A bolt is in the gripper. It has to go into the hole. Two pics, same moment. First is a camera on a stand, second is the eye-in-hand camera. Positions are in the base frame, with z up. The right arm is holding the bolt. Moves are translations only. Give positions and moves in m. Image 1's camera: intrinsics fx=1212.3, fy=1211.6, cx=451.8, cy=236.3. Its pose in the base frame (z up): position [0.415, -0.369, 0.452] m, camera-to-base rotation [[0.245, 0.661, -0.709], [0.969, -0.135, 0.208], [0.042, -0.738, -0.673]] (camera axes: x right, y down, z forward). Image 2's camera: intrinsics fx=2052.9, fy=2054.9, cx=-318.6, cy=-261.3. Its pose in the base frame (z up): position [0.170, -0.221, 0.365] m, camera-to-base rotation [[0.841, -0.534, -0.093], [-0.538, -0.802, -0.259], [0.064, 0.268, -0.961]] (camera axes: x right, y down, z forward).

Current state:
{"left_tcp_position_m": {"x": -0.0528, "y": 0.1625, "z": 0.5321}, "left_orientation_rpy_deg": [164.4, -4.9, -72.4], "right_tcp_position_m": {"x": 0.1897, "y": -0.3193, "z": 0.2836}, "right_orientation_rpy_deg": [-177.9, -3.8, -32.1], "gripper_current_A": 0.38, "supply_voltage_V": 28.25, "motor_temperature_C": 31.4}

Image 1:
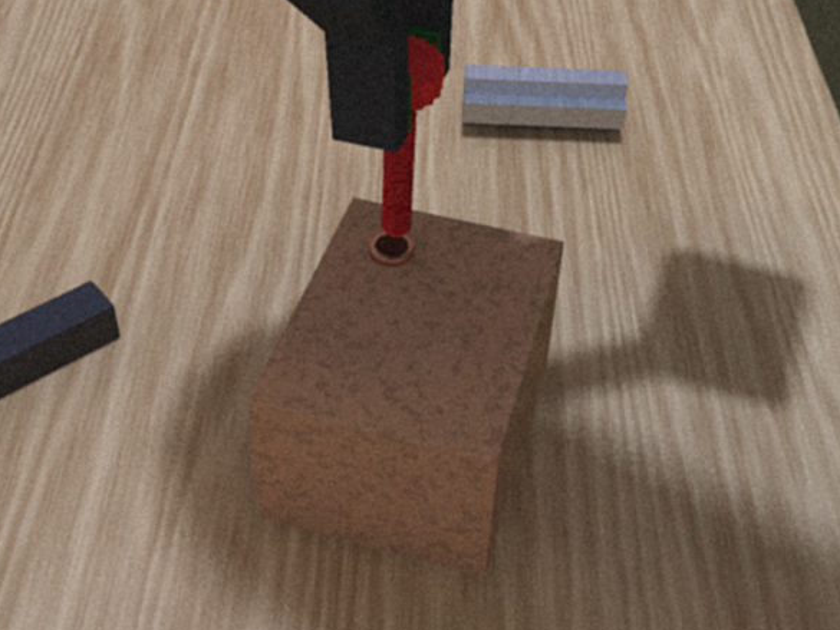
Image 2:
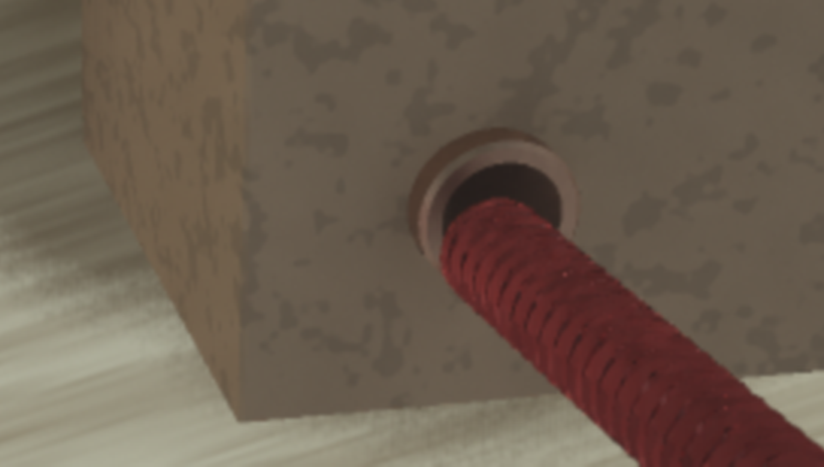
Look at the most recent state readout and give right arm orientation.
[-177.9, -3.8, -32.1]
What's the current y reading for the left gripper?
0.1625
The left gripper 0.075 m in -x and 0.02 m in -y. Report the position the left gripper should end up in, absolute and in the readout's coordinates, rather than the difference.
{"x": -0.1278, "y": 0.1425, "z": 0.5321}
